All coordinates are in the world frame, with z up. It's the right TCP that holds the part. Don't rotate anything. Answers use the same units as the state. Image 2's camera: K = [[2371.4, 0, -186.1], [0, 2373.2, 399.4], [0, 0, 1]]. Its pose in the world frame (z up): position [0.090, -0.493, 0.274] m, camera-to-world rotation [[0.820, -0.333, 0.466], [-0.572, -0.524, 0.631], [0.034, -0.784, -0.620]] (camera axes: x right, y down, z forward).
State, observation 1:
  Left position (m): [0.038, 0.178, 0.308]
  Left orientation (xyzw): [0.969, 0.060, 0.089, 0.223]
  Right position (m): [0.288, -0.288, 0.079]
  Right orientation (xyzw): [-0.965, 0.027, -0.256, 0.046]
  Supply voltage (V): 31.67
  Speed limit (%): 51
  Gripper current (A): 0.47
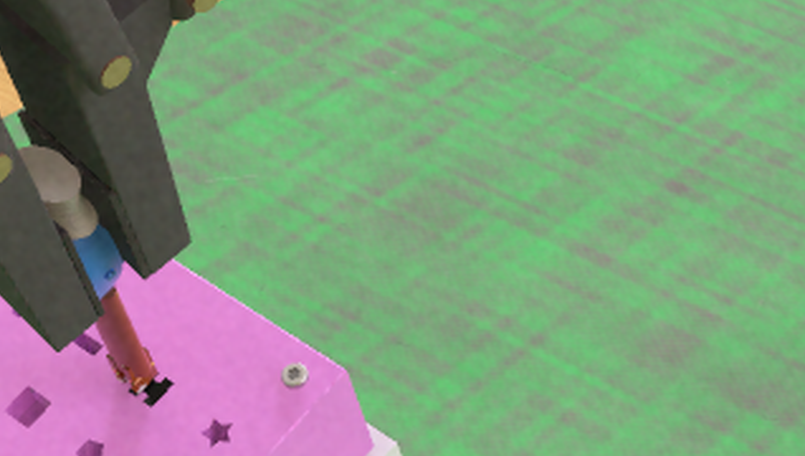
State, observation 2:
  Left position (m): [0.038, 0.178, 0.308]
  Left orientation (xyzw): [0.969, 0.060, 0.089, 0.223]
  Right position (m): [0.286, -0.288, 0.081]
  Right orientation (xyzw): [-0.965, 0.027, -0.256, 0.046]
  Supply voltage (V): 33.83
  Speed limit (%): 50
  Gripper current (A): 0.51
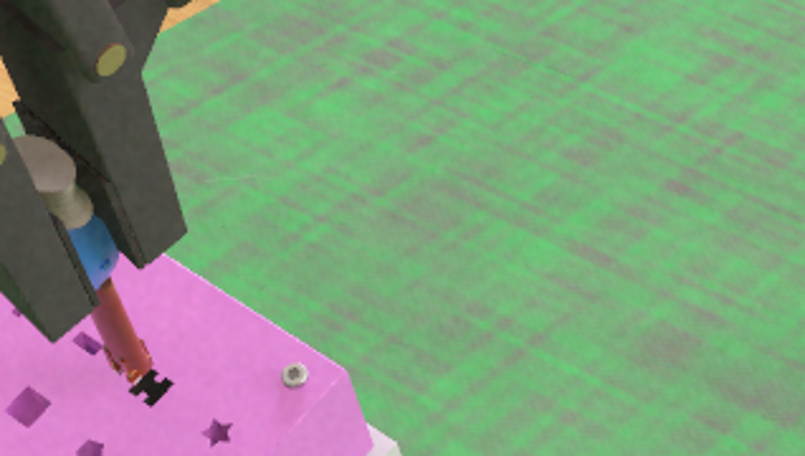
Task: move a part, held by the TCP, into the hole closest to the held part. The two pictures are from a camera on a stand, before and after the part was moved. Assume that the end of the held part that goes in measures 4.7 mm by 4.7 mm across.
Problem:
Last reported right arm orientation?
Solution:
[-0.965, 0.027, -0.256, 0.046]

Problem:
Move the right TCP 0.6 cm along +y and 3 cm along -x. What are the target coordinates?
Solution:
[0.256, -0.282, 0.081]
